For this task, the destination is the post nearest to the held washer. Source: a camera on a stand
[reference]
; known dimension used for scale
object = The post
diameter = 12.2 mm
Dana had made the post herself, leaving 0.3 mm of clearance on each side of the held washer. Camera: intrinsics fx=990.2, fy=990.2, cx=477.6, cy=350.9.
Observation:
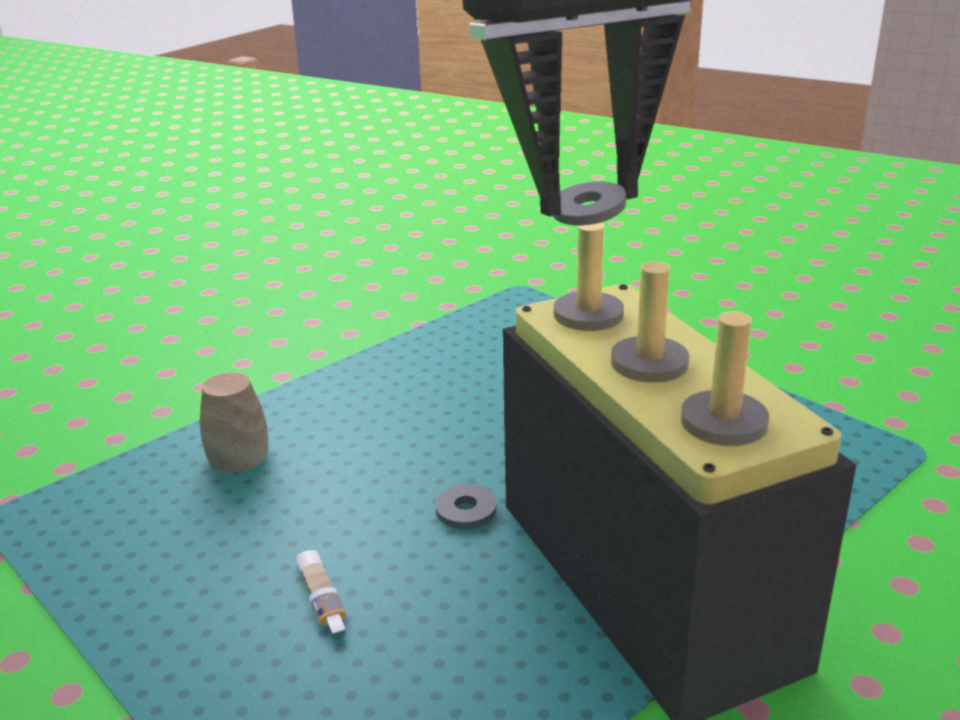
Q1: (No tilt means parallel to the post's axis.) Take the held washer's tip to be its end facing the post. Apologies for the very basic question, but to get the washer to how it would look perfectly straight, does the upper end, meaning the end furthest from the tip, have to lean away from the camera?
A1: Yes
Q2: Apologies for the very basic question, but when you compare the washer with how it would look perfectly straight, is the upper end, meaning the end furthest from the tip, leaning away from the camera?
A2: No
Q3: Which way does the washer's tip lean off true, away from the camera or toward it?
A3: Away
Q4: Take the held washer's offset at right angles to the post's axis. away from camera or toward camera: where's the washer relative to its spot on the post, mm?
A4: toward camera, 8 mm
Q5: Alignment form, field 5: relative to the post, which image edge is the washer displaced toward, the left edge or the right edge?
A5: Left edge
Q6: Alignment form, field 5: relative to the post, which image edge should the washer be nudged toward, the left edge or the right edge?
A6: Right edge
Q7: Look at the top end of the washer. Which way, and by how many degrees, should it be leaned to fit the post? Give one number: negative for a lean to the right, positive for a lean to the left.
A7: -9°
